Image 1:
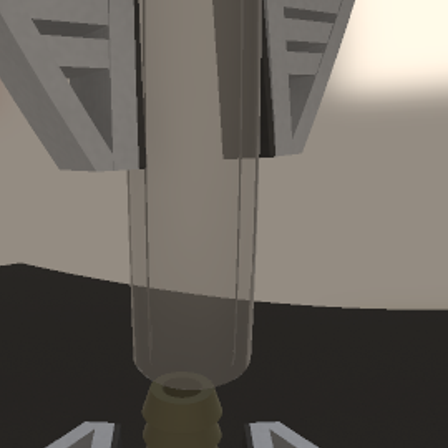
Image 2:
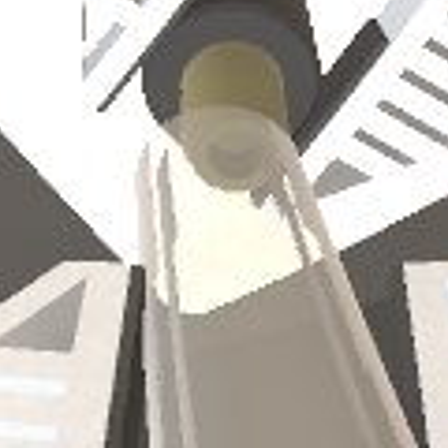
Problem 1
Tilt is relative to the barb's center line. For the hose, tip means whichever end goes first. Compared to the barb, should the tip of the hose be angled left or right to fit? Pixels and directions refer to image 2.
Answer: Right.
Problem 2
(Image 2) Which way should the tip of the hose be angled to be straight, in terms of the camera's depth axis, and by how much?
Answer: Toward the camera, 5°
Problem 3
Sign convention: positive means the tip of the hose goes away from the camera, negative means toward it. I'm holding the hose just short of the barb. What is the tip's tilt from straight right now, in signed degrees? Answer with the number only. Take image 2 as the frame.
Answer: 5
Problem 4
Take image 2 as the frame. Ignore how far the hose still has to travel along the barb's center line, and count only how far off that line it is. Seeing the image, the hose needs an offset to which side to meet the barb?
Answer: The right
